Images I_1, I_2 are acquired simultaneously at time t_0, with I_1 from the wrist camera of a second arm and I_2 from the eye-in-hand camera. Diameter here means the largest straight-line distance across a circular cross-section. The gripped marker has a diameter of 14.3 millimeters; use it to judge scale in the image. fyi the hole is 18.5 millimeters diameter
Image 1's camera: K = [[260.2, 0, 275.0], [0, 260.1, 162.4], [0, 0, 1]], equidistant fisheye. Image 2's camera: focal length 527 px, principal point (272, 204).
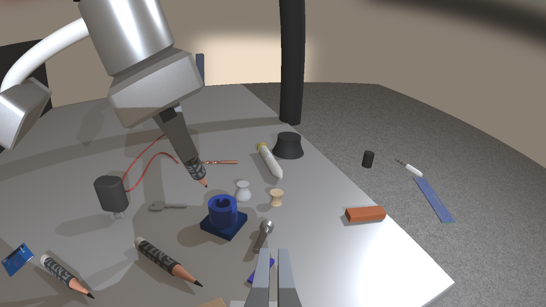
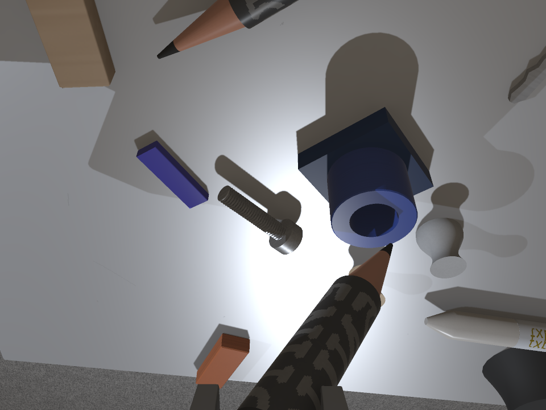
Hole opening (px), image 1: (222, 202)
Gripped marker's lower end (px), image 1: (206, 187)
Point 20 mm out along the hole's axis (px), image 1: (221, 187)
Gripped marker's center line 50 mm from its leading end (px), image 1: (193, 164)
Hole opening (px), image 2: (374, 220)
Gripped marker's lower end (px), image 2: (390, 245)
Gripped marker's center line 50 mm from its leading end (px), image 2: (332, 333)
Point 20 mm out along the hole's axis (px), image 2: (381, 263)
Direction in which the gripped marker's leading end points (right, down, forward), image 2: [0.47, -0.37, 0.80]
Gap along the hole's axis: 25.1 mm
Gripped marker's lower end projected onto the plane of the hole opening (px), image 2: (380, 190)
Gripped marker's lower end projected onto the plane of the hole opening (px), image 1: (208, 206)
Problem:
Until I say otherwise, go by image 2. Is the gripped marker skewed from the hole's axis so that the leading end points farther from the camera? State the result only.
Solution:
Yes
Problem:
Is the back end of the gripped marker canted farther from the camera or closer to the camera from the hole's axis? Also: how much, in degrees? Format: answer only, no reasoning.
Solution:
Closer, 27 degrees
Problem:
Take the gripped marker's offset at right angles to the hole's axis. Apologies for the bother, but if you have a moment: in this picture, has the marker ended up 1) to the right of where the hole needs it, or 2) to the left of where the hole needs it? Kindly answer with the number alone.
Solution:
1
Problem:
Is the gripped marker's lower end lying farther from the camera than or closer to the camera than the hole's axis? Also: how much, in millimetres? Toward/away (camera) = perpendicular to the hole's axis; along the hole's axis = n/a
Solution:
Closer, 15.1 mm
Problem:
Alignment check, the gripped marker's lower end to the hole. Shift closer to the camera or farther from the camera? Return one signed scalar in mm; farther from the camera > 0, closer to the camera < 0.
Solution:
15.1
